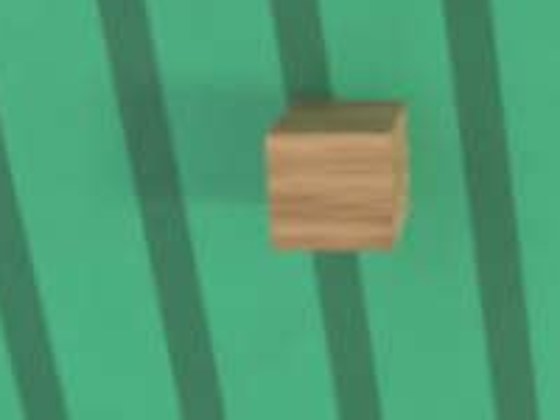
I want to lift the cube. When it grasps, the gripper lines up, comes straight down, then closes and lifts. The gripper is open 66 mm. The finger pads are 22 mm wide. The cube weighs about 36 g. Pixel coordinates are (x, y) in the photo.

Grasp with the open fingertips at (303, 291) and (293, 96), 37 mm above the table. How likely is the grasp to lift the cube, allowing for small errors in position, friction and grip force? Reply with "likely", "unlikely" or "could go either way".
could go either way
